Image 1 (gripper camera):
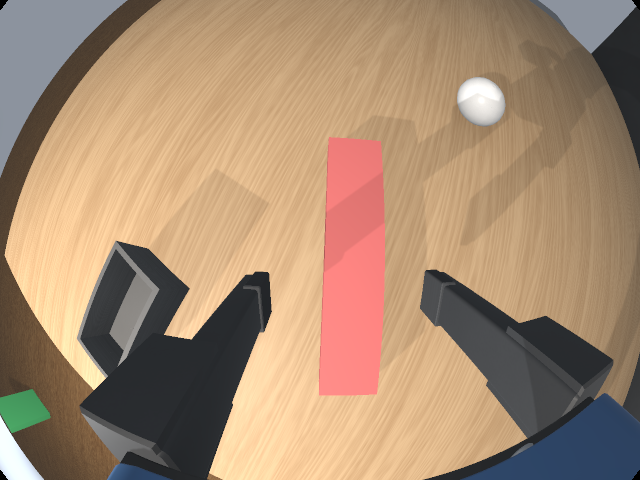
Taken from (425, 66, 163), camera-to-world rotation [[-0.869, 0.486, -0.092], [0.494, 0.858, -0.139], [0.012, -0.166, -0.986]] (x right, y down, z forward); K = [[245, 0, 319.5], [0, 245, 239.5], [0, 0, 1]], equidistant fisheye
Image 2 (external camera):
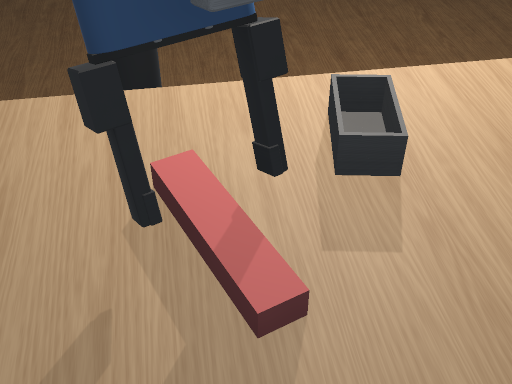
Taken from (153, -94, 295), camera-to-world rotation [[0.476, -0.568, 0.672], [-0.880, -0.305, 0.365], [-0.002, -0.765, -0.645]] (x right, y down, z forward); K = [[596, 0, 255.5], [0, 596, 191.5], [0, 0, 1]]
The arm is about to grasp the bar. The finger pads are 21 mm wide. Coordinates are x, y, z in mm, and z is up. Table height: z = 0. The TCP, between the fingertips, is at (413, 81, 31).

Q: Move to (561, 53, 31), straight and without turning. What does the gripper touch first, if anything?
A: The tray

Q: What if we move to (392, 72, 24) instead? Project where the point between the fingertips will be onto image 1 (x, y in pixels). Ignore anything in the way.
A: (371, 260)
